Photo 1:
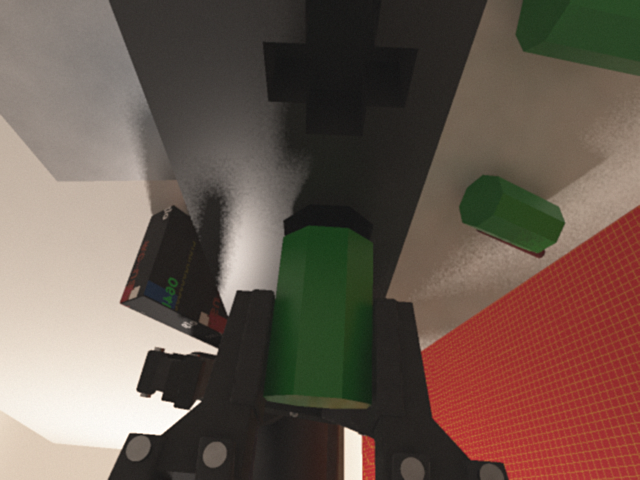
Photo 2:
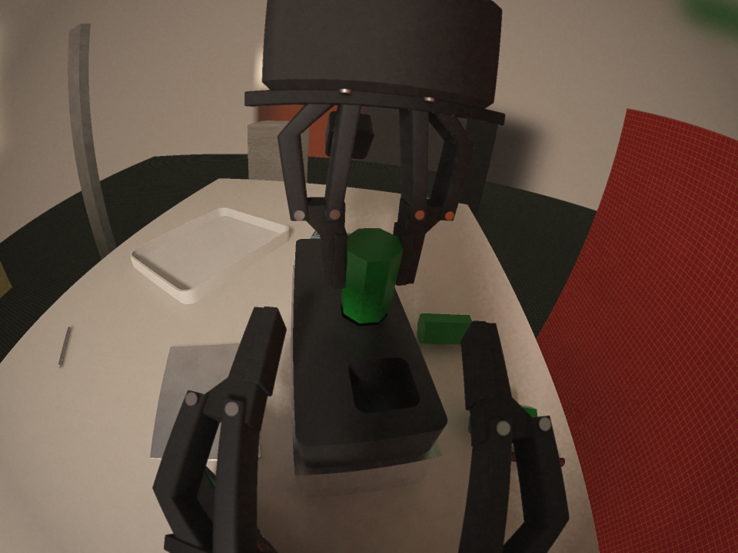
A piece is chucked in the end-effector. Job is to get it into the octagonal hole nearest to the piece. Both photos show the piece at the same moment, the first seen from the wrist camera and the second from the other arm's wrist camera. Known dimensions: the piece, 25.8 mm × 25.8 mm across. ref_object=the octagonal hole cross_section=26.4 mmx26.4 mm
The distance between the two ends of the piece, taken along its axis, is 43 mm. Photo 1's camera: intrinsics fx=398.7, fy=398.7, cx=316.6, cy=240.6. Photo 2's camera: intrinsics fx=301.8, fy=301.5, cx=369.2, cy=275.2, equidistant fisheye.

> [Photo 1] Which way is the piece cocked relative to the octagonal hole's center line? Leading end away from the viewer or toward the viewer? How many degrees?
8° toward
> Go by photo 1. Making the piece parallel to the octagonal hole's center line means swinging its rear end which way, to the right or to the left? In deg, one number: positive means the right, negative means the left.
1
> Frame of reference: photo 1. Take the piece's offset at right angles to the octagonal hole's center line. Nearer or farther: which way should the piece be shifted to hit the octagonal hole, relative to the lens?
Nearer
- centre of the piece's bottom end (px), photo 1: [327, 248]
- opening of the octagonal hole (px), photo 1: [327, 233]
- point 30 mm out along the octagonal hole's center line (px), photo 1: [323, 326]
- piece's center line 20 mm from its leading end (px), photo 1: [323, 313]
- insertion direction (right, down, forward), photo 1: [0.05, -0.81, 0.58]
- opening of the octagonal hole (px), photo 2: [364, 309]
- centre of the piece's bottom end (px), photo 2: [365, 304]
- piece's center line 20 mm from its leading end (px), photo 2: [368, 279]
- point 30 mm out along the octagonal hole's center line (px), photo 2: [369, 265]
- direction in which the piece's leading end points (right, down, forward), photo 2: [-0.10, 0.73, 0.67]
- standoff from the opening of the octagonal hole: 4.6 mm
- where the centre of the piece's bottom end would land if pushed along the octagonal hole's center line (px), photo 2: [364, 310]
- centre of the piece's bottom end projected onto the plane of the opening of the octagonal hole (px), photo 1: [327, 235]
